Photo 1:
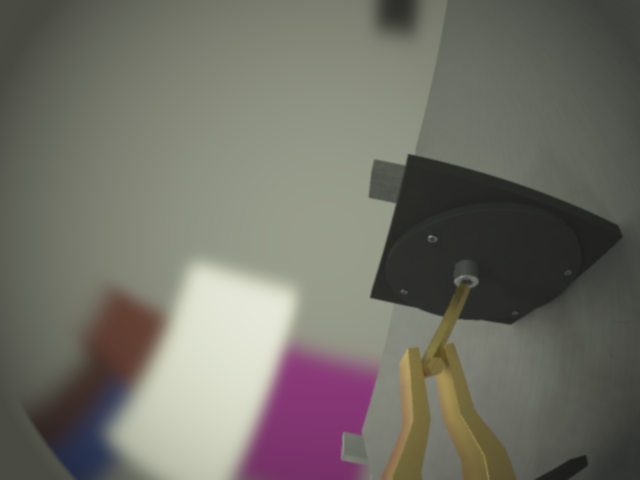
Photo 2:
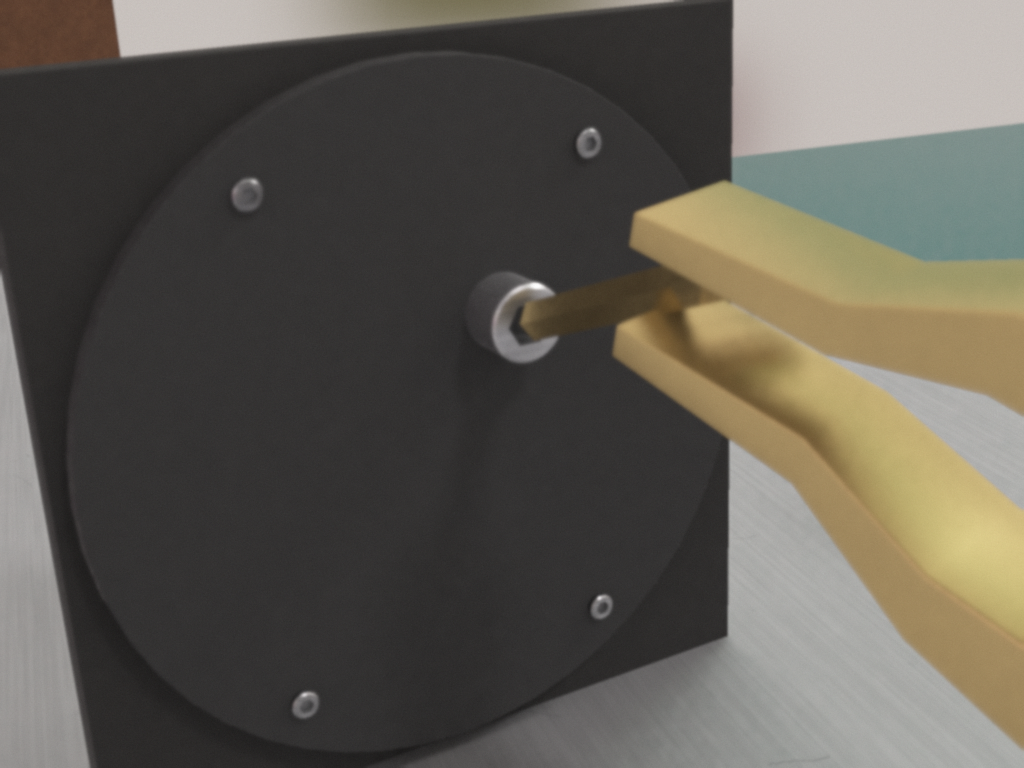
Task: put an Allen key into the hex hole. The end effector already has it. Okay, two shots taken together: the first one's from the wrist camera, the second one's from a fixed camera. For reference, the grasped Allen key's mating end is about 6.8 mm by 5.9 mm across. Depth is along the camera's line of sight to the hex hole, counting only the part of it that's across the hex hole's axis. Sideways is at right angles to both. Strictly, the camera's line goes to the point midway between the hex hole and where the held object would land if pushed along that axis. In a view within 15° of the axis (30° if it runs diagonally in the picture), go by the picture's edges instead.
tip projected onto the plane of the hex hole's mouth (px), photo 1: [464, 281]
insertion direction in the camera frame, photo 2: [-0.49, -0.28, 0.83]
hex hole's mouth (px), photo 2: [529, 324]
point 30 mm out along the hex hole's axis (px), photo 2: [641, 378]

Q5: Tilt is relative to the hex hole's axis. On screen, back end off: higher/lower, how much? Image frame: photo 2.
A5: Higher, 16.8°

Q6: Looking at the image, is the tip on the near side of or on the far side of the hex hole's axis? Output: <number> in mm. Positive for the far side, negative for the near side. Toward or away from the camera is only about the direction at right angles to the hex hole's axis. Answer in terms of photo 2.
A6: -1

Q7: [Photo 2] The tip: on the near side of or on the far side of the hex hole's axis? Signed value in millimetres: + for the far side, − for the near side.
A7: -1
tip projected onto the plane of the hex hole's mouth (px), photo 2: [529, 315]
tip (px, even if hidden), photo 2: [538, 320]
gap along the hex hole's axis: 3 mm
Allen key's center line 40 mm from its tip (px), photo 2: [683, 284]
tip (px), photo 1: [464, 286]
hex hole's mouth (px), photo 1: [466, 282]
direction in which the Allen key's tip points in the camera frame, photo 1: [0.59, -0.67, 0.44]
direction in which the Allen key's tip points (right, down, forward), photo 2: [-0.43, 0.07, 0.90]

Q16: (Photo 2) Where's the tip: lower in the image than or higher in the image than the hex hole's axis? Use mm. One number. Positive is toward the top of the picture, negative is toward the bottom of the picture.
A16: +1

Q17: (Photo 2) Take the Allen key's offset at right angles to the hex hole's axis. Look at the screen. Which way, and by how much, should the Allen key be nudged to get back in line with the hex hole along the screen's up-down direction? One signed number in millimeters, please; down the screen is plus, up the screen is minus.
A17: +1 mm

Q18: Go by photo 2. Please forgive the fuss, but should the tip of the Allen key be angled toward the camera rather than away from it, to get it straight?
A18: Yes
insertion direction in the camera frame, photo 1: [0.27, -0.79, 0.55]
